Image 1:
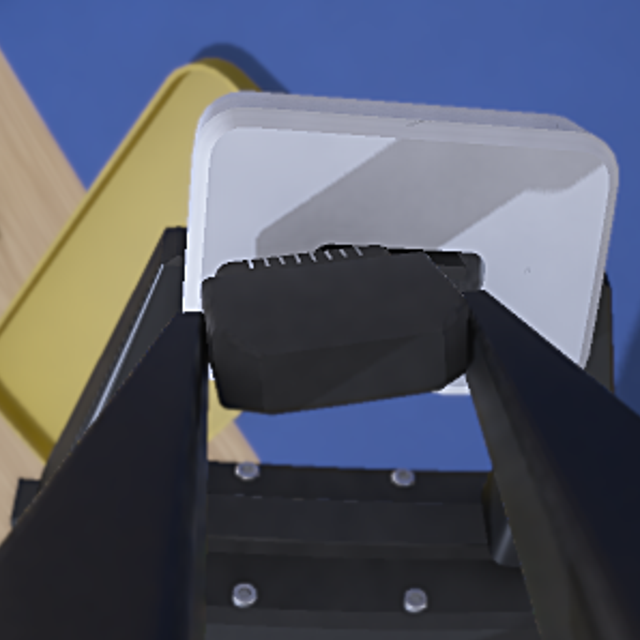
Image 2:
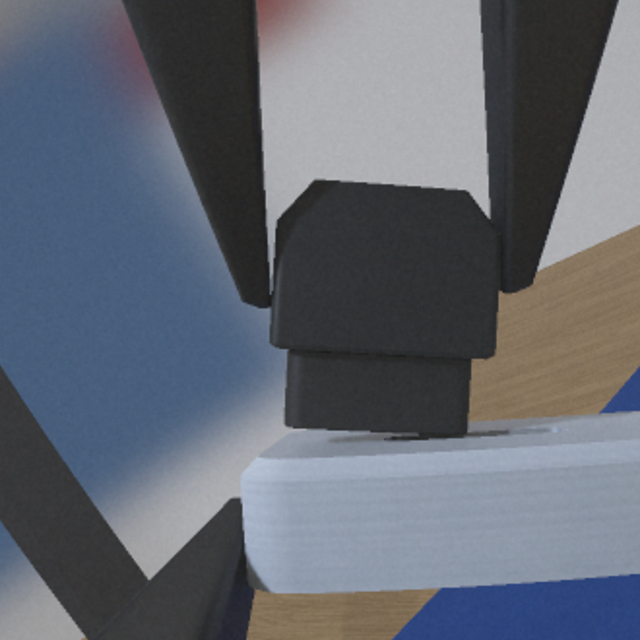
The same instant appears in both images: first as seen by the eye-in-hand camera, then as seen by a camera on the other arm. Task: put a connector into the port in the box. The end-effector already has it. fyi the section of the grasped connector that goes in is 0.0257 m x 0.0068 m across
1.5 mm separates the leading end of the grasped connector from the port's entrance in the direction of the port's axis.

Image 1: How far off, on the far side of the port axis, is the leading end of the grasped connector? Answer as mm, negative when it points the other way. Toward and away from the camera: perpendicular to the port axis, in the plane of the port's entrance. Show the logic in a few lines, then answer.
Image 1: leading end at (303, 275), port at (398, 271)
Image 2: leading end at (375, 429), port at (476, 434)
Let g be the gap along the axis, d the offset away from image 1's camera, and s the offset to the right in image 1
s ≈ -13.2 mm
In image 1 it looks -5.3 mm out along the axis: 0.36 g + 0.93 d + 0.11 s = -5.3
In image 2 it looks 1.3 mm out along the axis: 0.99 g - 0.09 d + 0.05 s = 1.3
Solving: g = 1.5 mm, d = -4.7 mm
Answer: -4.7

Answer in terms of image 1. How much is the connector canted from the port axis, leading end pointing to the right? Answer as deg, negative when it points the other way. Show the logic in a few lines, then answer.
Leading end at (303, 275)
30 mm back along its center line: (347, 360)
If it were straight, that would be at (320, 358)
The difference has a component of 25.1 px to the right
At about 8.55 px/mm, that's 25.1 / 8.55 = 2.9 mm
Its rear end leans asin(2.9 / 30) = 6° that way, so its leading end points to the left
Answer: -6

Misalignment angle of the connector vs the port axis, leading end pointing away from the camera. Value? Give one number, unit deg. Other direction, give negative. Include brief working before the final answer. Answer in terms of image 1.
If it were straight, the connector would be seen about 20° from end-on
It's seen about 22° from end-on
Its rear end leans 22 - 20 = 2° further from the camera, so its leading end points nearer to the camera
Answer: -2

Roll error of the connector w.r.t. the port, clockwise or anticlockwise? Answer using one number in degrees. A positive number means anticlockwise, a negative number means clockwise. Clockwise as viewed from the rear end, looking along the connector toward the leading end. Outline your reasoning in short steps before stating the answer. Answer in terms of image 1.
Across its leading end, its midline runs from (214, 285) to (390, 264)
Matched to the port, that would run from (214, 272) to (390, 277)
So it's rolled about 9° anticlockwise
Answer: 9
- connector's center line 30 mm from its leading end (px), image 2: (387, 215)
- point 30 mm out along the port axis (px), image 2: (464, 221)
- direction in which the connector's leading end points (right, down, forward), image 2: [-0.05, 1.00, -0.02]
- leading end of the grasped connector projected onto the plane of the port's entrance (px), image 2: (376, 440)
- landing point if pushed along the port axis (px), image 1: (303, 271)

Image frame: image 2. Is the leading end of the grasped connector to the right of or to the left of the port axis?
left

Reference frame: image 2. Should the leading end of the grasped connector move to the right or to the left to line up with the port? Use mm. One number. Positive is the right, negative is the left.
14.0
